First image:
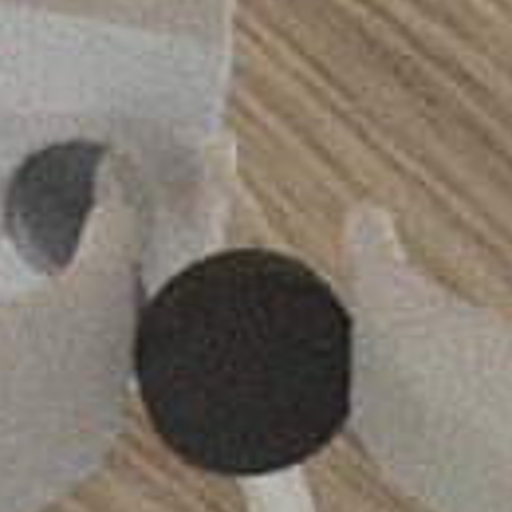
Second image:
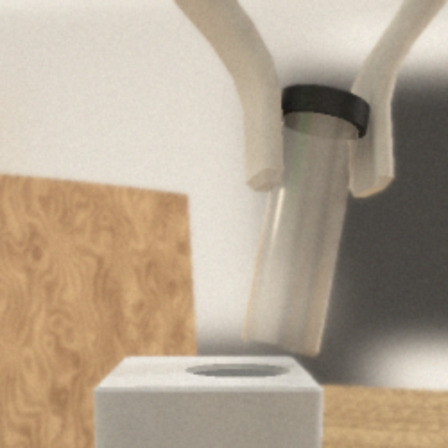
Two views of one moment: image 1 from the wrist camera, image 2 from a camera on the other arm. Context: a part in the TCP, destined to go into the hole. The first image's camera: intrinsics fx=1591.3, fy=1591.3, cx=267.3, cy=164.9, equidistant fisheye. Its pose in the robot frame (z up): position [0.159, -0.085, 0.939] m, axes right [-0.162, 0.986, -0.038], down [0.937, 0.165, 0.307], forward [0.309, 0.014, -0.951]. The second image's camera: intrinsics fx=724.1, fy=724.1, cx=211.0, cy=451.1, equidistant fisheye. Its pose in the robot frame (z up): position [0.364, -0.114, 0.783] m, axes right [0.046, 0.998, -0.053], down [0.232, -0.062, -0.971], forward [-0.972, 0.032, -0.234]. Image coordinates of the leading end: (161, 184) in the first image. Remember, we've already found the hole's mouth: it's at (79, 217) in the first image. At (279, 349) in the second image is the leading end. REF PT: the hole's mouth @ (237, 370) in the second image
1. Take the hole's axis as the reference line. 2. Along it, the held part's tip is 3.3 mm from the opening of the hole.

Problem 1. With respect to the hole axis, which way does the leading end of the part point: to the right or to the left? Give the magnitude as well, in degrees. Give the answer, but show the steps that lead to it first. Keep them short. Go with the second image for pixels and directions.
Leading end at (279, 349)
50 mm back along its center line: (322, 114)
If it were straight, that would be at (280, 105)
The difference has a component of 43.9 px to the right
At about 4.92 px/mm, that's 43.9 / 4.92 = 8.9 mm
Its tail end leans asin(8.9 / 50) = 10° that way, so its leading end points to the left
=> Left, 10°
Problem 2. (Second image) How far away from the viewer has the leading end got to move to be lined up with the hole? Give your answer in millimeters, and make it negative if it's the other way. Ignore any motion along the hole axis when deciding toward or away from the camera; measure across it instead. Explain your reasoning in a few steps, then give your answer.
The second image: leading end at (279, 349), hole at (237, 370)
The first image: leading end at (161, 184), hole at (79, 217)
Let g be the gap along the axis, d the offset away from the second image's camera, and s the offset to the right in the second image
s ≈ 8.1 mm
In the second image it looks 4.3 mm out along the axis: 0.99 g + 0.13 d = 4.3
In the first image it looks -6.1 mm out along the axis: 0.37 g - 0.93 d - 0.02 s = -6.1
Solving: g = 3.3 mm, d = 7.7 mm
=> -7.7
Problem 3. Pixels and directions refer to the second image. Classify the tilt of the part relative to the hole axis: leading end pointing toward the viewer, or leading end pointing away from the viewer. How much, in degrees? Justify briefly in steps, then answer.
If it were straight, the part would be seen about 84° from end-on
It's seen about 89° from end-on
Its tail end leans 89 - 84 = 5° away from the viewer, so its leading end points toward the viewer
=> Toward, 5°
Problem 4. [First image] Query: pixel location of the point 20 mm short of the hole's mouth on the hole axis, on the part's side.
(60, 285)
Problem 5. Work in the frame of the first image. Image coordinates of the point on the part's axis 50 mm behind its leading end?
(246, 361)
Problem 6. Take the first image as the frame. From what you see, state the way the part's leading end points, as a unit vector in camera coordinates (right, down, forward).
[-0.21, -0.29, 0.93]
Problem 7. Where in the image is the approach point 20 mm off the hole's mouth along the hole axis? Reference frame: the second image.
(238, 266)
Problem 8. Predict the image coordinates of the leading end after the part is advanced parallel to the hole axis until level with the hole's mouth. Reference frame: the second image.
(278, 365)
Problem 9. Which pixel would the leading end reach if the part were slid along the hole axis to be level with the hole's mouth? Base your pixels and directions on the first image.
(162, 174)
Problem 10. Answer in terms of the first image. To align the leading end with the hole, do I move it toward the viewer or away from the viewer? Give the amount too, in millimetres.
Away, 7.4 mm
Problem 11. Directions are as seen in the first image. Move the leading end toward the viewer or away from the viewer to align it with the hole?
Away
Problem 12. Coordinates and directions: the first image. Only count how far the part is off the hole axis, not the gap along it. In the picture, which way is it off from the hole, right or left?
right
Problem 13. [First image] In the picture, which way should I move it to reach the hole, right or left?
left
